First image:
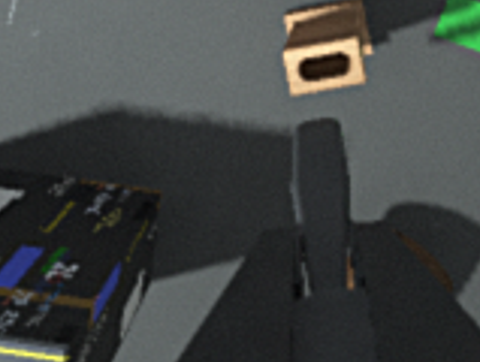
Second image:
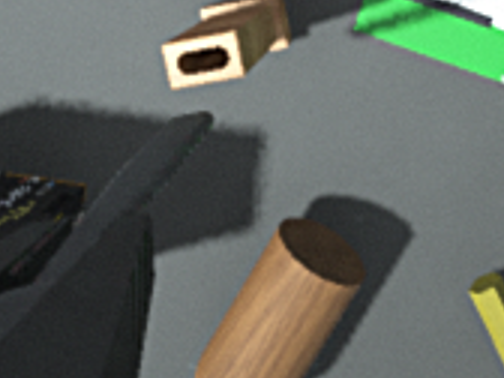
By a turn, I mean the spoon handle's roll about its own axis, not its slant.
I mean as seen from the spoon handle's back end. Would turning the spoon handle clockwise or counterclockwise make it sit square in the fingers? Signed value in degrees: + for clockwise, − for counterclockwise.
6
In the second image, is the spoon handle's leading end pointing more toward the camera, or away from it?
away
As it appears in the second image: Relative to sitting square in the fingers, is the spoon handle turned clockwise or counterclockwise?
counterclockwise
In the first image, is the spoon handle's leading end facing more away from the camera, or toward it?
away
